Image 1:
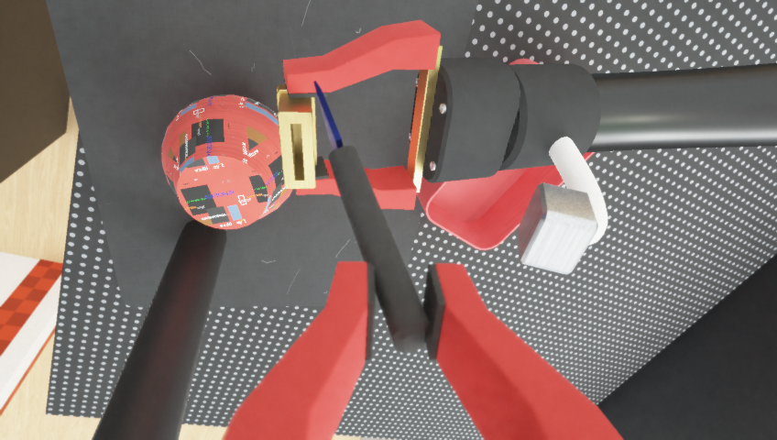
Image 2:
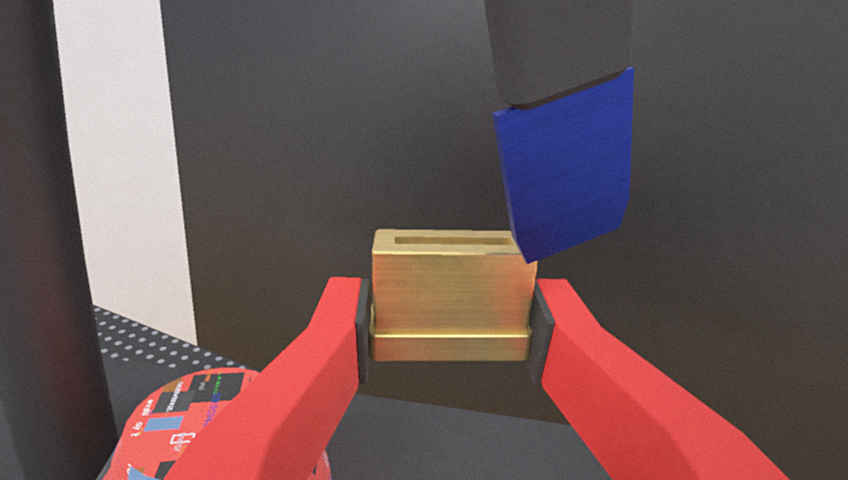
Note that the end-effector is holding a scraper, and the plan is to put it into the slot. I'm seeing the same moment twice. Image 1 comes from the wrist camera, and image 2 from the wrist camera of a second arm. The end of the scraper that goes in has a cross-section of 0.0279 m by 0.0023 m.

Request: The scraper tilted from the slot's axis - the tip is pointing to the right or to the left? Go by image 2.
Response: Right
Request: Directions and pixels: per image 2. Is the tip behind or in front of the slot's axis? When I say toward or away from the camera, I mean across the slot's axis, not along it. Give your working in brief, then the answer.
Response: Image 2: tip at (572, 244), slot at (453, 240)
Image 1: tip at (320, 103), slot at (297, 153)
Let g be the gap along the axis, d the offset away from image 2's camera, and s the offset to the right in image 2
s ≈ 28.5 mm
In image 2 it looks 0.7 mm out along the axis: 0.92 g + 0.38 d - 0.05 s = 0.7
In image 1 it looks 9.3 mm across the axis (right is positive): -0.98 d + 0.19 s = 9.3
Solving: g = 3.9 mm, d = -4.0 mm
So: In front
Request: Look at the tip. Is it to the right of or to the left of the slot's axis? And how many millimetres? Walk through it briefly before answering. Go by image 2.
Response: Tip at (572, 244), slot at (453, 240)
Gap along the axis ≈ 4.0 mm
Pushed straight in, it lands at (569, 260)
Its miss has a component of 117.5 px to the right
Scale that way ≈ 4.12 px/mm
Offset = 117.5 / 4.12 = 28.5 mm
So: Right, 28.5 mm
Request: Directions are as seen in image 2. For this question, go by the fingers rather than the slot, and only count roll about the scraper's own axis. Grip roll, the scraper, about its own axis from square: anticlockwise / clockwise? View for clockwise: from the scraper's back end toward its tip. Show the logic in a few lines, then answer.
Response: Across its tip, its midline runs from (526, 263) to (617, 226)
Square in the fingers, that would run from (523, 259) to (622, 230)
So it's rolled about 8° anticlockwise
So: Anticlockwise
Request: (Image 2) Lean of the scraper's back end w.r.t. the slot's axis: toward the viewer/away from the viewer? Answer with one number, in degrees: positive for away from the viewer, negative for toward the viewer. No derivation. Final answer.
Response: -16
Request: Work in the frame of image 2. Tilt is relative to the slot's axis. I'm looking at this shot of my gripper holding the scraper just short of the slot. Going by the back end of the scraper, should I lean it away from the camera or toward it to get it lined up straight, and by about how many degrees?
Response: Away from the camera, 16°
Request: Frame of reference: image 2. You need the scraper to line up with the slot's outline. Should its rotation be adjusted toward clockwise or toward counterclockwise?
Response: It should be adjusted toward clockwise.
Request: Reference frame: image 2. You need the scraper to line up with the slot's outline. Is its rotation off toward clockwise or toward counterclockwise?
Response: It's off toward counterclockwise.
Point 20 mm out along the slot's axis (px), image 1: (297, 176)
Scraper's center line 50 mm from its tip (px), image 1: (355, 191)
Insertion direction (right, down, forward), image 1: [-0.17, -0.63, 0.76]
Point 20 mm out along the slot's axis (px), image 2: (458, 163)
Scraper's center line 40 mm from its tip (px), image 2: (562, 70)
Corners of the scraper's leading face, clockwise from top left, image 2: (525, 262), (616, 225), (619, 227), (527, 264)
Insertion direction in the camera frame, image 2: [-0.03, 0.92, 0.38]
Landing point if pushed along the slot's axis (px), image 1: (320, 100)
